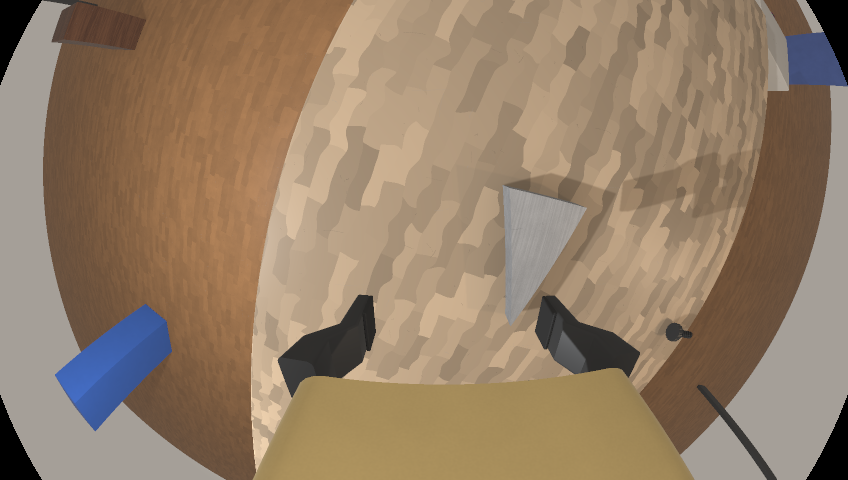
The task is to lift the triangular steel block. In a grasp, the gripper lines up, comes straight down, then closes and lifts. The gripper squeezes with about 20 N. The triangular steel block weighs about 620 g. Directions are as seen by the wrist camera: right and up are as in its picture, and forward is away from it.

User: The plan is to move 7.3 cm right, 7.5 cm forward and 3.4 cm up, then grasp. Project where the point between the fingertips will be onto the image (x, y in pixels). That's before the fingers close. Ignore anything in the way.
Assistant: (537, 244)

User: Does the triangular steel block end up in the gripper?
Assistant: Yes.
